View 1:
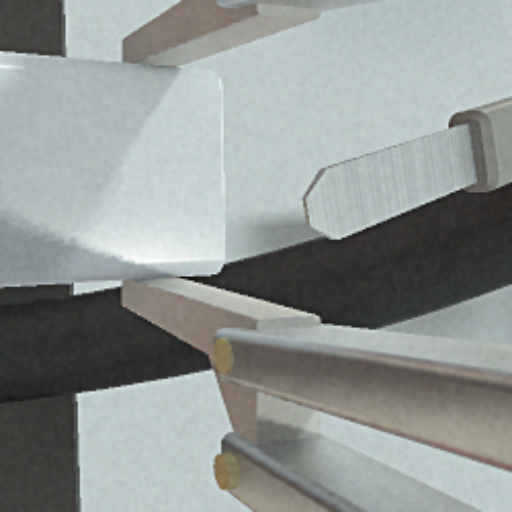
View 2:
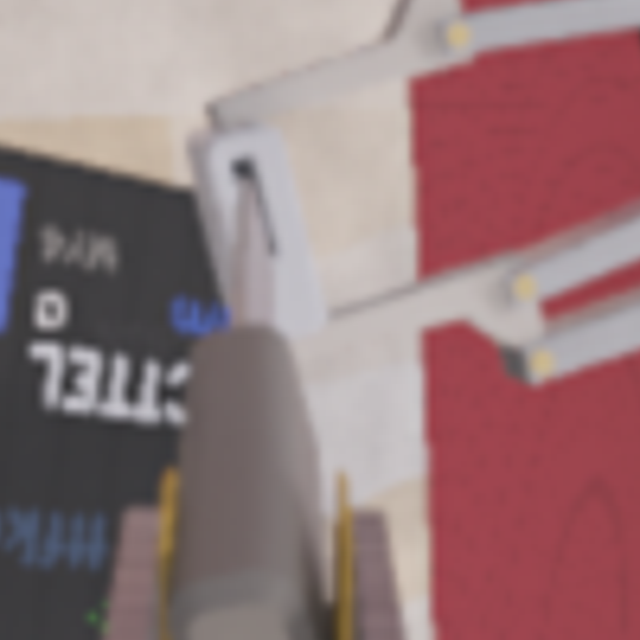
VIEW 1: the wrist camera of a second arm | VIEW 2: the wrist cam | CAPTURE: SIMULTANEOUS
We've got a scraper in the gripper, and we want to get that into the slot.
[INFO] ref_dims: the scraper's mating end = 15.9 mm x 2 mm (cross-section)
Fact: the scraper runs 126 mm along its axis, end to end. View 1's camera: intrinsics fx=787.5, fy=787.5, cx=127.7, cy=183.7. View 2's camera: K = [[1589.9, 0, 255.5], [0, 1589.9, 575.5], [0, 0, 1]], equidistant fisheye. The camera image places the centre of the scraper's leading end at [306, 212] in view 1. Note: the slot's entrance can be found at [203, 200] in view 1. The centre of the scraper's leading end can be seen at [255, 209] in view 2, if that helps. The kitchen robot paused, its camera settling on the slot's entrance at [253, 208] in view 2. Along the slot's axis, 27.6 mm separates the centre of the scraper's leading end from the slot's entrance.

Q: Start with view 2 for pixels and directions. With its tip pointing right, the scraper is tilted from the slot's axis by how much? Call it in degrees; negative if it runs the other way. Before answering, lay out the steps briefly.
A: Tip at [255, 209]
50 mm back along its center line: [255, 337]
If it were straight, that would be at [301, 240]
The difference has a component of 43.4 px left
At about 7.81 px/mm, that's 43.4 / 7.81 = 5.6 mm
Its tail end leans asin(5.6 / 50) = 6° that way, so its tip points right
Answer: 6
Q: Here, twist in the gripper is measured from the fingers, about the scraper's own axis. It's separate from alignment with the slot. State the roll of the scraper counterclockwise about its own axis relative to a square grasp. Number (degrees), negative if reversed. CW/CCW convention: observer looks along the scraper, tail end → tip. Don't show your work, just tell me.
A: 14
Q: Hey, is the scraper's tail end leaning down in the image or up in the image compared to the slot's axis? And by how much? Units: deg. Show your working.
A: Tip at [255, 209]
50 mm back along its center line: [255, 337]
If it were straight, that would be at [301, 240]
The difference has a component of 97.9 px down in the image
At about 7.77 px/mm, that's 97.9 / 7.77 = 12.6 mm
Its tail end leans asin(12.6 / 50) = 15° that way, so its tip points up in the image
Answer: Down, 15 degrees
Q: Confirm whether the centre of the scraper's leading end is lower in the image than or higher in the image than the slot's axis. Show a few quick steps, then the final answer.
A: Tip at [255, 209], slot at [253, 208]
Gap along the axis ≈ 27.6 mm
Pushed straight in, it lands at [237, 197]
Its miss has a component of 11.6 px up in the image
Scale that way ≈ 5.69 px/mm
Offset = 11.6 / 5.69 = 2.0 mm
Answer: Higher
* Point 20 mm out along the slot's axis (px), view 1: [284, 199]
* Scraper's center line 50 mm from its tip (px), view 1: [430, 167]
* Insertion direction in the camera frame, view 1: [-0.88, -0.01, -0.47]
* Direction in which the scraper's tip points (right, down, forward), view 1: [-0.76, 0.21, -0.61]
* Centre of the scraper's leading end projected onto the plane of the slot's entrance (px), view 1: [197, 214]
